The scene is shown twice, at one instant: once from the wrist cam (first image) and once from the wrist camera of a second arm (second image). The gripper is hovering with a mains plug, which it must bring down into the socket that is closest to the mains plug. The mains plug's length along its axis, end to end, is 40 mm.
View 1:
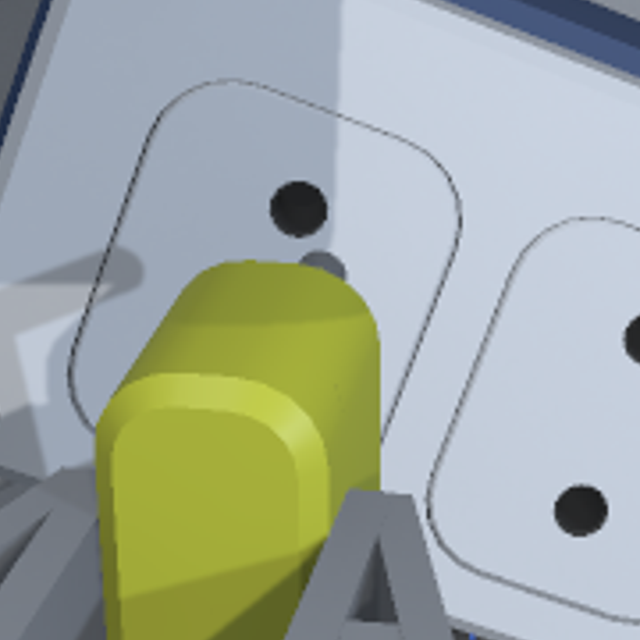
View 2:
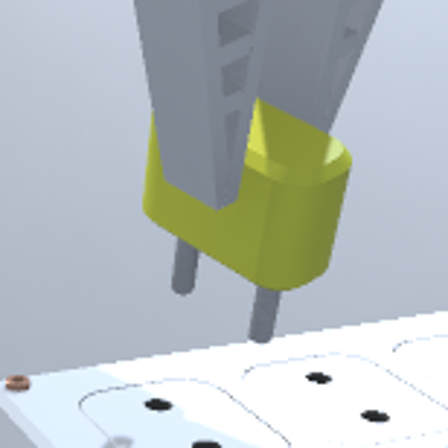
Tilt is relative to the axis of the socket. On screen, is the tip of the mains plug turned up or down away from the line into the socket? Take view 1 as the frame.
up
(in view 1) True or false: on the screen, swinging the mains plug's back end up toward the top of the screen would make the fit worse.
False
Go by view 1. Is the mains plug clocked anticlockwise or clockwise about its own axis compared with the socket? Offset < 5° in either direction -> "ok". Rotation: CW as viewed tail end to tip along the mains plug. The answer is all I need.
Anticlockwise
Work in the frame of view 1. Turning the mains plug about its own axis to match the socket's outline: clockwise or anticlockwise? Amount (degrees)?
Clockwise, 19°
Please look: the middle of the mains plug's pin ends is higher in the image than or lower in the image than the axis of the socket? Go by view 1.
Lower
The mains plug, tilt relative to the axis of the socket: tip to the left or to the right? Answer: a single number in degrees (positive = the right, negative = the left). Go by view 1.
11
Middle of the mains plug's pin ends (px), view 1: (324, 371)
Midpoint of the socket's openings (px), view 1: (265, 299)
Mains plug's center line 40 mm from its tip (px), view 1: (210, 610)
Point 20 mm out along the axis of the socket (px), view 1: (257, 345)
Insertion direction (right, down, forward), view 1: [-0.13, -0.24, 0.96]
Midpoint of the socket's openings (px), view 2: (182, 425)
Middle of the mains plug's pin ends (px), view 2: (220, 313)
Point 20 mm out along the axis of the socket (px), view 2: (190, 327)
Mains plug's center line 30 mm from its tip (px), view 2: (242, 174)
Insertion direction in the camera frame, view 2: [-0.01, 0.89, 0.45]
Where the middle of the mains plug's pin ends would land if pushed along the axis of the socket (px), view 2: (209, 419)
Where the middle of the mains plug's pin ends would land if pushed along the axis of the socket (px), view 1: (326, 319)
